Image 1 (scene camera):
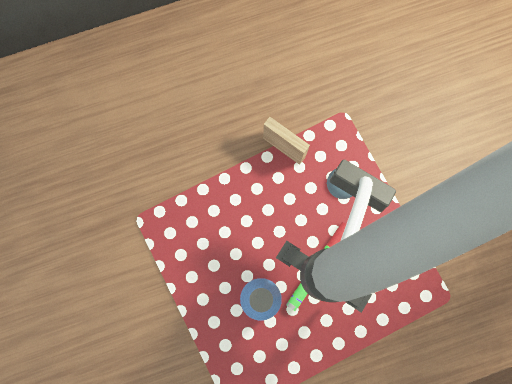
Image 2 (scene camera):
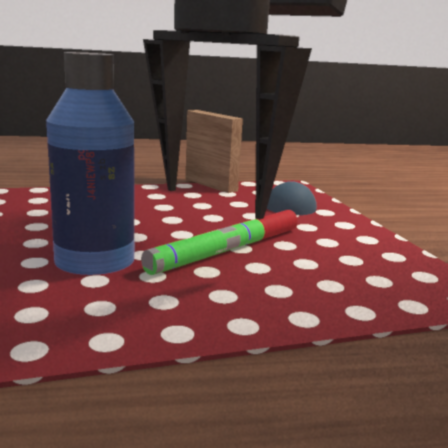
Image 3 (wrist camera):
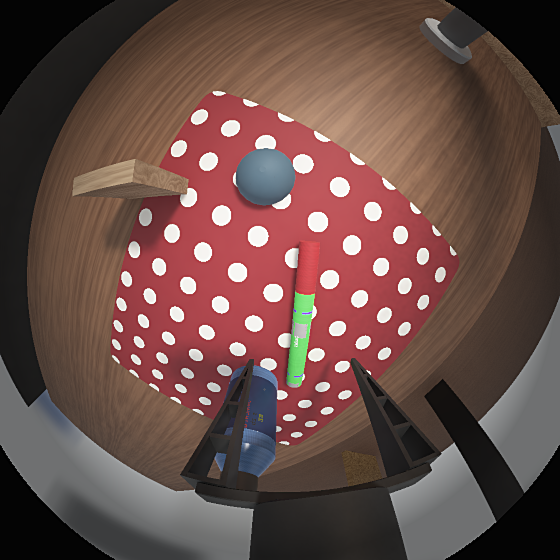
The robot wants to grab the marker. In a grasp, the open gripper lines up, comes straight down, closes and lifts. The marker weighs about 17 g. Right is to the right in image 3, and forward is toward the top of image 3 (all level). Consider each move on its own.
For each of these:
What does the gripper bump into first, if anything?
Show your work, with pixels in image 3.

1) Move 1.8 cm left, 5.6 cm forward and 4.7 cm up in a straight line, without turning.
Path of the gripper's tip: [303, 362] to [280, 332]
Height above the table: 3.8 cm to 8.4 cm
Nothing is in the way.
Answer: Nothing

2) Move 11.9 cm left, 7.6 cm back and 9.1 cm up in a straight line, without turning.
Path of the gripper's tip: [303, 362] to [154, 479]
Height above the table: 3.8 cm to 12.9 cm
After 9.3 cm, a finger hits the bottle at [266, 449].
Answer: The bottle
